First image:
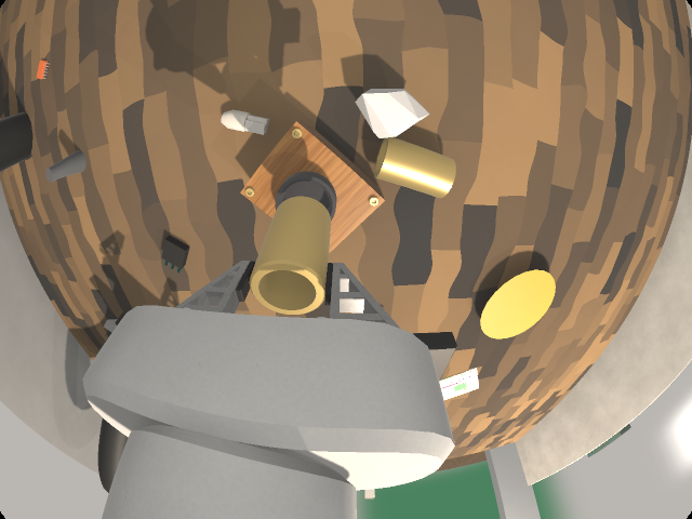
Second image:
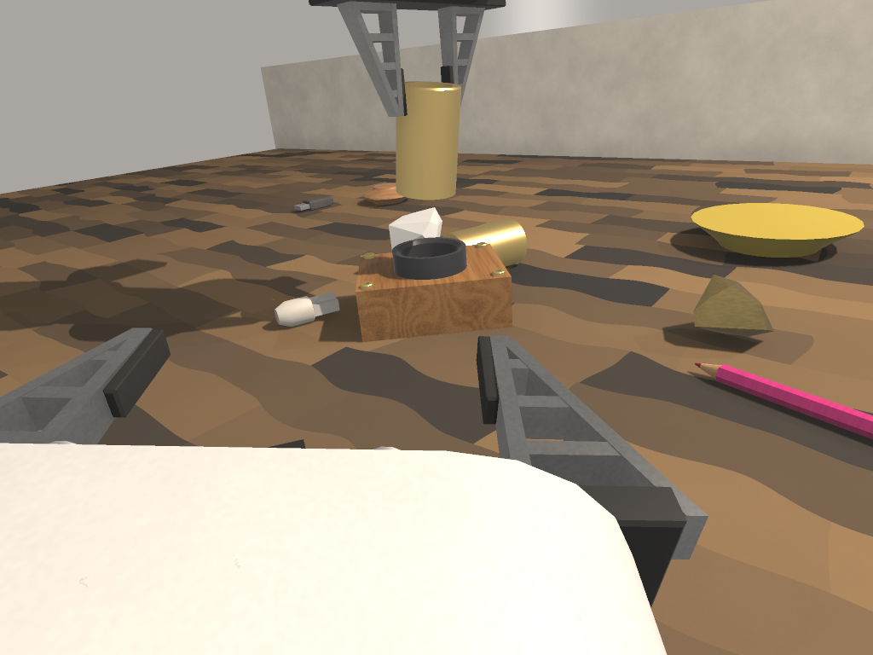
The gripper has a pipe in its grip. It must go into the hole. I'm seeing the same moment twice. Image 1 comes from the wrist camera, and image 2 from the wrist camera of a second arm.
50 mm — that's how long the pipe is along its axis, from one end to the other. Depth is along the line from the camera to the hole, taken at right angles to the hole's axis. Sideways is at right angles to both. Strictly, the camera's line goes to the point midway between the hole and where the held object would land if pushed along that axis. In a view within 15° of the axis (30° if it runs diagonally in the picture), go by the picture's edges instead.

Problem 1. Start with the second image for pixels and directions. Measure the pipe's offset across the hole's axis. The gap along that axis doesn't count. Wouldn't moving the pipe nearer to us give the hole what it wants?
Yes
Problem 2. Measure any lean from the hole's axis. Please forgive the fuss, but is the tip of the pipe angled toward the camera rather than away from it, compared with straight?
No
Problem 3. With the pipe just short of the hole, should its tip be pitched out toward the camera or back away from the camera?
Out toward the camera
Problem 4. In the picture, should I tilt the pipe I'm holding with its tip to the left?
No
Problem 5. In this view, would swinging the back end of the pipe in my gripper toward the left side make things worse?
No
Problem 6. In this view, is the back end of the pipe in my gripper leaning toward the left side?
No
